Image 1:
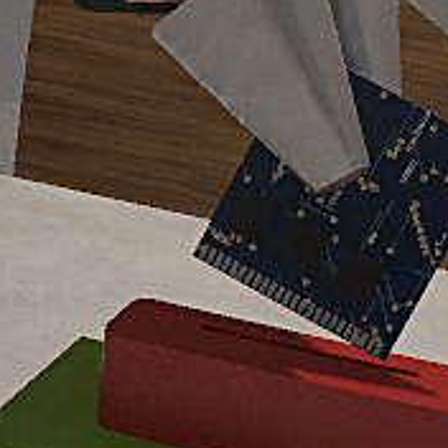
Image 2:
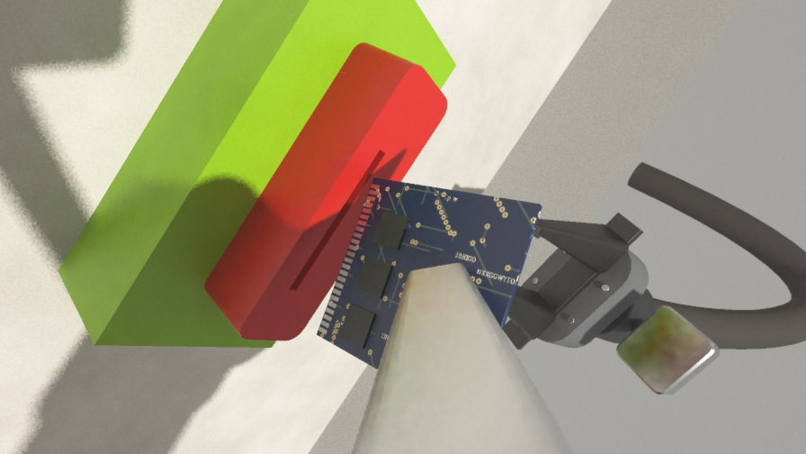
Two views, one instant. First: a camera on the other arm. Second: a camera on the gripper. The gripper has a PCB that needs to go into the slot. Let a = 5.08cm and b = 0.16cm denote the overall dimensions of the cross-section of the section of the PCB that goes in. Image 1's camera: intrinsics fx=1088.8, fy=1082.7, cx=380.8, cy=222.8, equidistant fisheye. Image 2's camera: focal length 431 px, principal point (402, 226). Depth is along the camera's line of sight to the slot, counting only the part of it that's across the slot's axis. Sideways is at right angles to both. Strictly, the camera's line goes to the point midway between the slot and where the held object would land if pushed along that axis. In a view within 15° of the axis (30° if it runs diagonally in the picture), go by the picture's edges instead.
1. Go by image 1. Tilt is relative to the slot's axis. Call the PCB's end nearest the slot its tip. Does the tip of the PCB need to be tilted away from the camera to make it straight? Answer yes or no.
yes

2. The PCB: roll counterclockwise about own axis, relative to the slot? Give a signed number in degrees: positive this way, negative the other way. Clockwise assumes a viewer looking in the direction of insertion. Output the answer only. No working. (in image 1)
1

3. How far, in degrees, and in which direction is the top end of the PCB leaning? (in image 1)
18° to the right

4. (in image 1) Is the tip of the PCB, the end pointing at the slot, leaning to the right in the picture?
No

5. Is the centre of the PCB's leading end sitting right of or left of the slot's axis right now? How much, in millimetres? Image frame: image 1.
left, 6 mm

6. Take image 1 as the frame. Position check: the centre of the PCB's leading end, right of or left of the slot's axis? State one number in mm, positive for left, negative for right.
6

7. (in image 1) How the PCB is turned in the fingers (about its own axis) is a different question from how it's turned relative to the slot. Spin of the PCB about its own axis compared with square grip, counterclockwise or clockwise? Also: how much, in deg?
counterclockwise, 22°

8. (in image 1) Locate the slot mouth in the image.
(308, 350)

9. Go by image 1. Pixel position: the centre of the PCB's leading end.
(288, 308)

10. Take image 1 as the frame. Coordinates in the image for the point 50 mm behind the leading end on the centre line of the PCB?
(392, 117)

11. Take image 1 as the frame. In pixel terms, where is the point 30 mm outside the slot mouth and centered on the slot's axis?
(330, 229)

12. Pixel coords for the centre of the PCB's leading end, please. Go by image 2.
(347, 254)

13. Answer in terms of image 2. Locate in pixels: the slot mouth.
(337, 221)

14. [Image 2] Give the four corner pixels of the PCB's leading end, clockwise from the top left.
(372, 179), (376, 181), (320, 333), (316, 332)

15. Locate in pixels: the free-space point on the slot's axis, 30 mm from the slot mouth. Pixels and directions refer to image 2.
(402, 274)

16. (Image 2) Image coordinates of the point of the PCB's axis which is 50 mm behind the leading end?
(488, 303)

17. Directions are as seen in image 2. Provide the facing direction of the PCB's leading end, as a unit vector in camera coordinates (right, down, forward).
[-0.74, -0.18, 0.65]

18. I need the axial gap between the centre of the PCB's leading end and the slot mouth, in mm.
10 mm

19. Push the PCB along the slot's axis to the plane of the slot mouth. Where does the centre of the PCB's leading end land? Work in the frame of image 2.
(328, 238)

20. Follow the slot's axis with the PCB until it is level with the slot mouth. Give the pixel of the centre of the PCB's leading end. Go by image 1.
(281, 346)

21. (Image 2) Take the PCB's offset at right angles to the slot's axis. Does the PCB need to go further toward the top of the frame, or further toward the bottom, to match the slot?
Further toward the top

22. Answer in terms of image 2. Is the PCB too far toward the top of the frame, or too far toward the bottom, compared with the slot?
Too far toward the bottom
